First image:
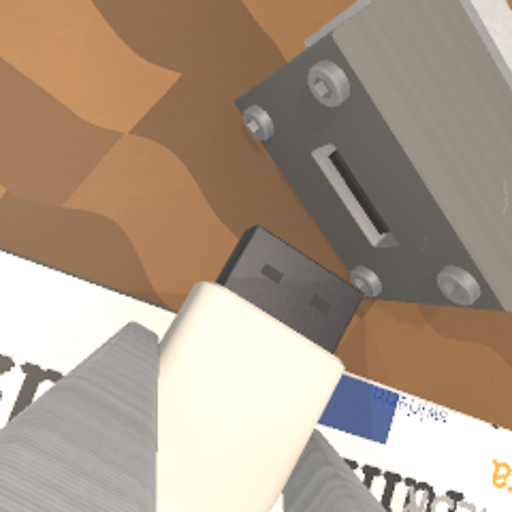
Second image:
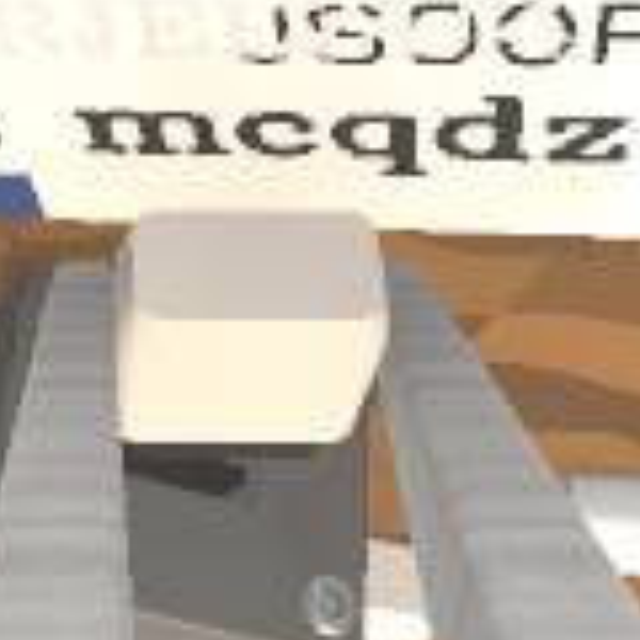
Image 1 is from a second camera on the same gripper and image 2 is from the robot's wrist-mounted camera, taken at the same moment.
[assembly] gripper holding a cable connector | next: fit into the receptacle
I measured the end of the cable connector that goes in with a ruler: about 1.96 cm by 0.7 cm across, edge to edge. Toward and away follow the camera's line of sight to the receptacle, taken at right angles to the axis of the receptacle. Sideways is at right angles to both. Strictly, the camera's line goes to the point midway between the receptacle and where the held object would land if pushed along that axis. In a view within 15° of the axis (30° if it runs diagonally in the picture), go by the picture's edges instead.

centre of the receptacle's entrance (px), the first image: (354, 198)
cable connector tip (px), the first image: (304, 260)
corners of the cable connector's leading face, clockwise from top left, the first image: (245, 229), (257, 223), (366, 294), (346, 294)
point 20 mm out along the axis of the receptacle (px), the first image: (265, 275)
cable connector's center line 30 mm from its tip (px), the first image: (204, 440)
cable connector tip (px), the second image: (219, 426)
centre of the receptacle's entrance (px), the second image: (185, 456)
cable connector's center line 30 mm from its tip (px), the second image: (247, 303)
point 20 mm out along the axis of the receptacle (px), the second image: (263, 405)
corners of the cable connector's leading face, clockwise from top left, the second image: (126, 394), (307, 394), (315, 459), (129, 459)
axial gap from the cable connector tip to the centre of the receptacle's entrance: 14 mm
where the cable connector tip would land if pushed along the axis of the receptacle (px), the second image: (168, 461)
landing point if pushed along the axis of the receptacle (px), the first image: (364, 207)
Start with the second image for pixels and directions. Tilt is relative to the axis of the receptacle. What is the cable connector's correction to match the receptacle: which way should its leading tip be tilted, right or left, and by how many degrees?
Left, 19.7 degrees
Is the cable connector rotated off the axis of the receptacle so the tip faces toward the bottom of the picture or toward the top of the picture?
down
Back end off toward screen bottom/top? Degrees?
Toward screen top, 4.0°
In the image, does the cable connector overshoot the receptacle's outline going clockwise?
No.
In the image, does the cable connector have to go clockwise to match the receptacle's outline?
Yes.
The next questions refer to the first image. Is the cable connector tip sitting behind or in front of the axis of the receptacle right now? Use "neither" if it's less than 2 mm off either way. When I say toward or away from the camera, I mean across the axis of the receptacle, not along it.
neither
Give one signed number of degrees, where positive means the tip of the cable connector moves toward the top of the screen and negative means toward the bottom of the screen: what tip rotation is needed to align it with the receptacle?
-18.8
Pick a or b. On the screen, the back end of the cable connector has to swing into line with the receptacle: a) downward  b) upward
b
